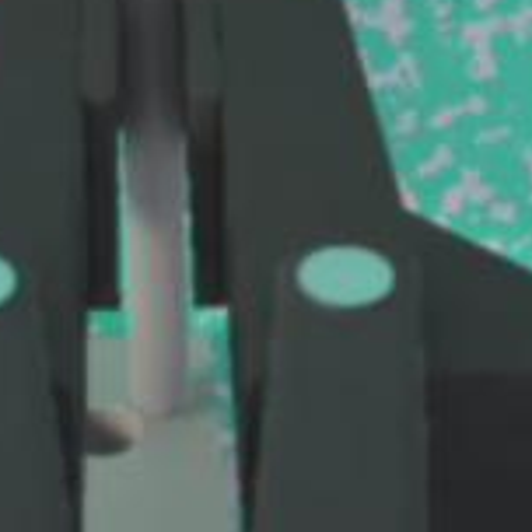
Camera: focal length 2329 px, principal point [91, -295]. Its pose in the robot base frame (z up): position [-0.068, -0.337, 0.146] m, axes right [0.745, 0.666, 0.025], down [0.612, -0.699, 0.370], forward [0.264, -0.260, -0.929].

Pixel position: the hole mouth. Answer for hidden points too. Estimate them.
[103, 430]
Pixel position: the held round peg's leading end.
[161, 414]
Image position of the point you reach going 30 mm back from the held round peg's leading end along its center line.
[150, 25]
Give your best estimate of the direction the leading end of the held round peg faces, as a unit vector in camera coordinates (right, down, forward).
[0.03, 0.96, 0.29]
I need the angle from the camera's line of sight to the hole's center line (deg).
51.0°
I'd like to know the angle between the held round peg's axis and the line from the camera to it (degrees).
56.0°
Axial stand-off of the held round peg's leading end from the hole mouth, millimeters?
0 mm
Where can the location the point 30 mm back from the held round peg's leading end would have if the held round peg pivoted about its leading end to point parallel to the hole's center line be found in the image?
[140, 43]
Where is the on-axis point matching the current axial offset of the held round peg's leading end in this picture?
[102, 428]
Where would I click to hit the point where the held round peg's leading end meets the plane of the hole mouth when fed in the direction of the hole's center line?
[161, 416]
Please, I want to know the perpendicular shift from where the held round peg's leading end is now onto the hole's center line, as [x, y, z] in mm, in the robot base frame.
[-2.9, -3.0, 1.1]
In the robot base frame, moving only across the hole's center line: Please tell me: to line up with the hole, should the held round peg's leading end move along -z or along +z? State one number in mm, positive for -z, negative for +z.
-1
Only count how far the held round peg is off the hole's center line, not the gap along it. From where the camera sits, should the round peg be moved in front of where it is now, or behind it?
in front
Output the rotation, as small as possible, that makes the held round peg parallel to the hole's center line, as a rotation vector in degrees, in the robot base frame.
[3, 3, 1]
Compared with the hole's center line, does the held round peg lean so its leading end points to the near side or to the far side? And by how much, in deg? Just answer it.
Near side, 4.7°
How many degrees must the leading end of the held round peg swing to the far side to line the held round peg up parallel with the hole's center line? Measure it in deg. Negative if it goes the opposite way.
+4.7
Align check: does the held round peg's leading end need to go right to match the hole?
No
